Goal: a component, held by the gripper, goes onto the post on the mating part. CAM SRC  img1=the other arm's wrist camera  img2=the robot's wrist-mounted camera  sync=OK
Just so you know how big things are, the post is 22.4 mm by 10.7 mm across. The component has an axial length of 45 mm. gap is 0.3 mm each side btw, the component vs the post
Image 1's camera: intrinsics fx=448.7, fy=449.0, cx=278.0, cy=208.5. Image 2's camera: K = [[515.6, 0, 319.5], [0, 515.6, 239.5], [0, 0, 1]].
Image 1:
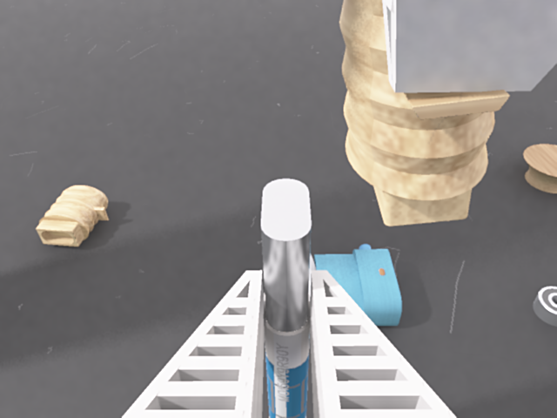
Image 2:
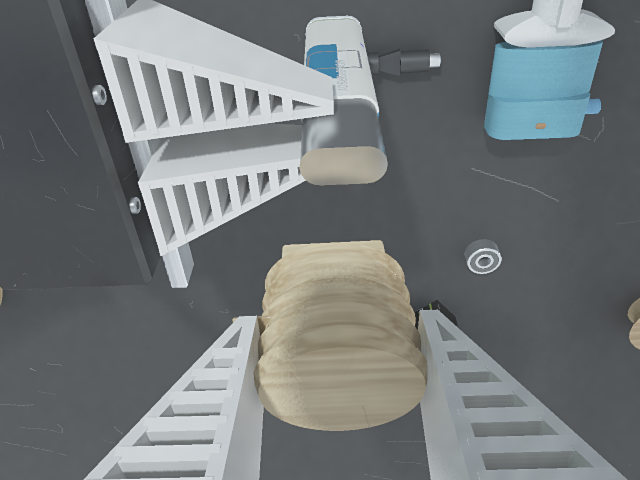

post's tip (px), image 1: (285, 207)
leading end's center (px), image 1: (410, 183)
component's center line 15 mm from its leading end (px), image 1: (413, 116)
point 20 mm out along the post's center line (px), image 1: (285, 126)
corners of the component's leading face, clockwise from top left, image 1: (364, 154), (430, 147), (469, 219), (385, 227)
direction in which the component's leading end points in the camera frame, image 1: [0.13, 0.79, 0.60]
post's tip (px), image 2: (343, 166)
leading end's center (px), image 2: (333, 265)
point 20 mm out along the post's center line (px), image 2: (346, 211)
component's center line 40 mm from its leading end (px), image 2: (340, 374)
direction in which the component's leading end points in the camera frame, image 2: [-0.02, -0.52, 0.86]
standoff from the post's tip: 8.7 mm
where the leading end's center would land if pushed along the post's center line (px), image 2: (332, 245)
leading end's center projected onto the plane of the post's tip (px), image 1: (403, 216)

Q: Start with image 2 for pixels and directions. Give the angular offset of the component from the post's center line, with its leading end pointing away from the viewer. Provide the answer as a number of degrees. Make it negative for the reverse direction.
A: +7

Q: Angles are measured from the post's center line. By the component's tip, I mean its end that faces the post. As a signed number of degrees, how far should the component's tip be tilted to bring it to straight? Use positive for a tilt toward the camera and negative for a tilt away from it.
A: +7°

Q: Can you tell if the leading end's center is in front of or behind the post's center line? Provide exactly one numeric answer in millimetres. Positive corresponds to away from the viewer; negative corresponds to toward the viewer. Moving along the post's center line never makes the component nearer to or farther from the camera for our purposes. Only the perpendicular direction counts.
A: +25.5

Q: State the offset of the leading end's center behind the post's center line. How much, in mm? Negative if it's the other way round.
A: +25.5

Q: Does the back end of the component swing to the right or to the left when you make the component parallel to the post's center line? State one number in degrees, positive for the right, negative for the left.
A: -1
